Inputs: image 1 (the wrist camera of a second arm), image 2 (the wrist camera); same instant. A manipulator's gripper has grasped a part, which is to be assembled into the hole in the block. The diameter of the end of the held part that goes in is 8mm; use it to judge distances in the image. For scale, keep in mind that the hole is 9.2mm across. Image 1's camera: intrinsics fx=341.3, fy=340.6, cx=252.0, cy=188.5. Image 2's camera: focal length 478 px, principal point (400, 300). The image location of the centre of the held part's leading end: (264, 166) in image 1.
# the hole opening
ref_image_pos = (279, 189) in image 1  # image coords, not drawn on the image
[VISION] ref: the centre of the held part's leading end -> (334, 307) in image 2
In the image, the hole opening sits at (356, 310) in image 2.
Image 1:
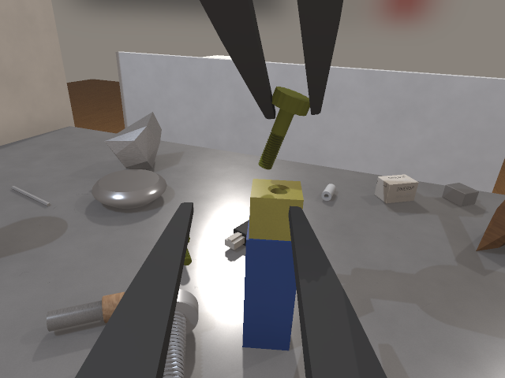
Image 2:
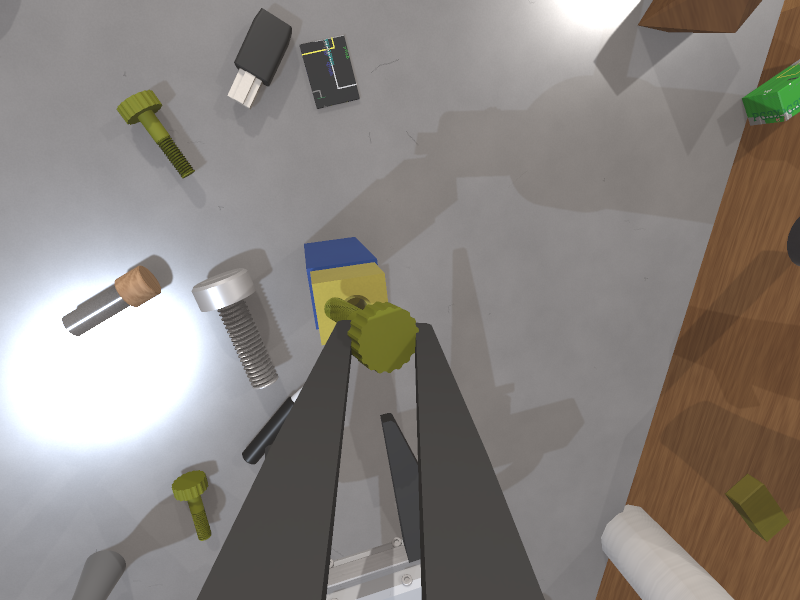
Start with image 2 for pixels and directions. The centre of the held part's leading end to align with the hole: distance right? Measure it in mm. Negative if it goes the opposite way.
7.1
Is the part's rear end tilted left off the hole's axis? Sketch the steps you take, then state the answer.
Tip at (334, 307)
30 mm back along its center line: (372, 330)
If it were straight, that would be at (342, 334)
The difference has a component of 29.9 px right
At about 3.44 px/mm, that's 29.9 / 3.44 = 8.7 mm
Its rear end leans asin(8.7 / 30) = 17° that way, so its tip points left
=> no
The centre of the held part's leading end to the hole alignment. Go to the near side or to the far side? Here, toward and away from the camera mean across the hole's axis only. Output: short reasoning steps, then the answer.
Image 2: tip at (334, 307), hole at (356, 310)
Image 1: tip at (264, 166), hole at (279, 189)
Let g be the gap along the axis, d the offset away from image 2's camera, and s the offset to the right in image 2
s ≈ -7.1 mm
In image 2 it looks -4.0 mm out along the axis: 0.28 g + 0.96 d + 0.07 s = -4.0
In image 1 it looks 11.9 mm out along the axis: 0.91 g - 0.41 d + 0.1 s = 11.9
Solving: g = 10.8 mm, d = -6.8 mm
=> far side
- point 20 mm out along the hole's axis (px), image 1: (281, 154)
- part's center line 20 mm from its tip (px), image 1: (278, 132)
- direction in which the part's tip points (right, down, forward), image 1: [-0.33, 0.83, 0.44]
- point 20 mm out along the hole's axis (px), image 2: (363, 325)
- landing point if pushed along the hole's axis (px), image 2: (332, 300)
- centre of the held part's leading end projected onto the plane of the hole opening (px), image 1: (263, 184)
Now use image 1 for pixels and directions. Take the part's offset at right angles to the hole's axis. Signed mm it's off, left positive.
8.5 mm
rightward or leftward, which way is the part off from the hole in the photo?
leftward
